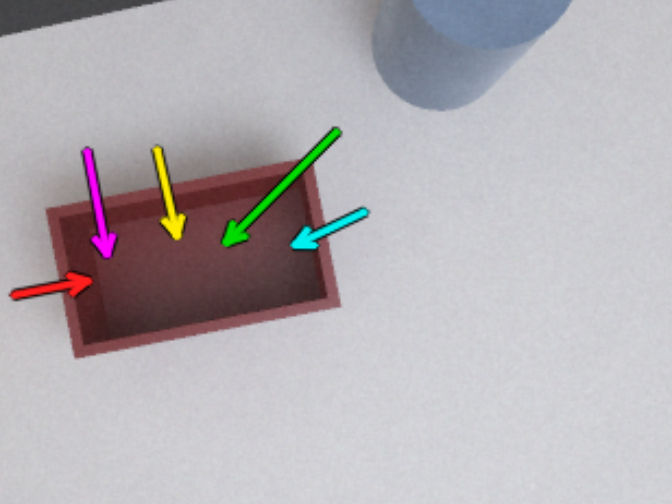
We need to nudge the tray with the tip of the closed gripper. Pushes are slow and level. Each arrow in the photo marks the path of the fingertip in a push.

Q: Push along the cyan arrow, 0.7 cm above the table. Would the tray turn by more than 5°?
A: No
